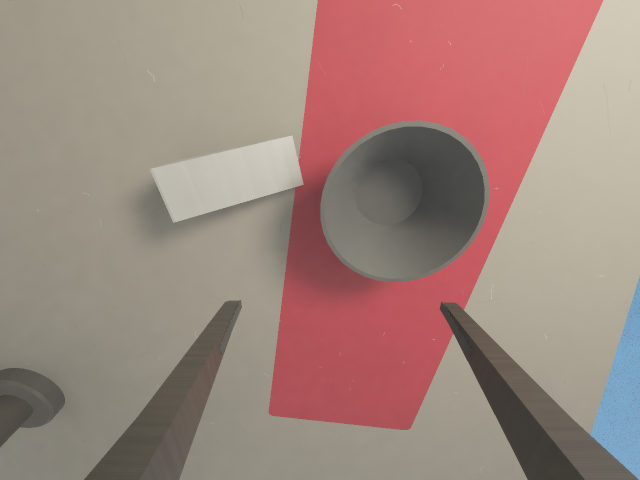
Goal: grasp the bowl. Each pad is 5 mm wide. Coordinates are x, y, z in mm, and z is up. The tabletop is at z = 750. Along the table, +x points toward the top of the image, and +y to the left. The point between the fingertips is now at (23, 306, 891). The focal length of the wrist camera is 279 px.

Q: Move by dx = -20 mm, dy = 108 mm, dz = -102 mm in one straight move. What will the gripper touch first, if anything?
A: Nothing

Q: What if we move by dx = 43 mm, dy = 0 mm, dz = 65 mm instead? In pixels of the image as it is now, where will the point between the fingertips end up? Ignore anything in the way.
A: (364, 327)

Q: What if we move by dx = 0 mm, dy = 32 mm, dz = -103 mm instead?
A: (294, 227)
